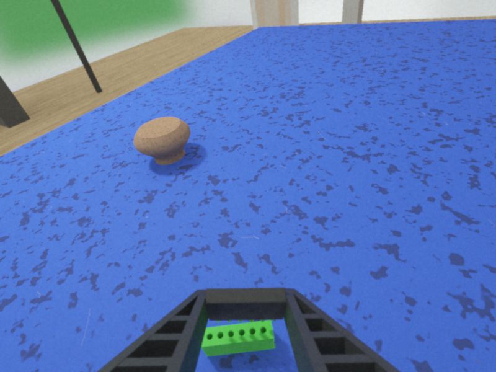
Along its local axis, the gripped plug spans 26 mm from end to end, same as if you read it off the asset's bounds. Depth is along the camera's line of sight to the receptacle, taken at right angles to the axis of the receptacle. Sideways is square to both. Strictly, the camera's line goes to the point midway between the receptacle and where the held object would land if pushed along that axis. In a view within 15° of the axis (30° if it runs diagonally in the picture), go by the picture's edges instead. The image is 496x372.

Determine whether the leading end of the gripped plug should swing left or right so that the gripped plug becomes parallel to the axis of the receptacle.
Right
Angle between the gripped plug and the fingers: 46.3°
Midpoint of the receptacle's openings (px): (236, 333)
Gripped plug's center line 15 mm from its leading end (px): (246, 306)
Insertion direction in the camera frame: [0.14, 0.76, 0.63]
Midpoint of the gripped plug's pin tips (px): (246, 320)
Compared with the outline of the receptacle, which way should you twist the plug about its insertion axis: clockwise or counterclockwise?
Twist it counterclockwise.
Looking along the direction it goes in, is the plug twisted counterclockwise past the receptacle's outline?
No.
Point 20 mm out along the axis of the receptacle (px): (228, 313)
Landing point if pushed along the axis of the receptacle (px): (248, 326)
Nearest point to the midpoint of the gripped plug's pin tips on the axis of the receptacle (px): (234, 327)
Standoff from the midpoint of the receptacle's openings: 6.4 mm
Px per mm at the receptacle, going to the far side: 2.2
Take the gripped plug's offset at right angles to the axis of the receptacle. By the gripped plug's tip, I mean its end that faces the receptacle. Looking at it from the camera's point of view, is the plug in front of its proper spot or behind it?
behind
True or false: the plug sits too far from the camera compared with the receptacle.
True
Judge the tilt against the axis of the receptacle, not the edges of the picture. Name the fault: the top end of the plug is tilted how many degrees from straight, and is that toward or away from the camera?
7.5 degrees toward the camera
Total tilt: 9.4°
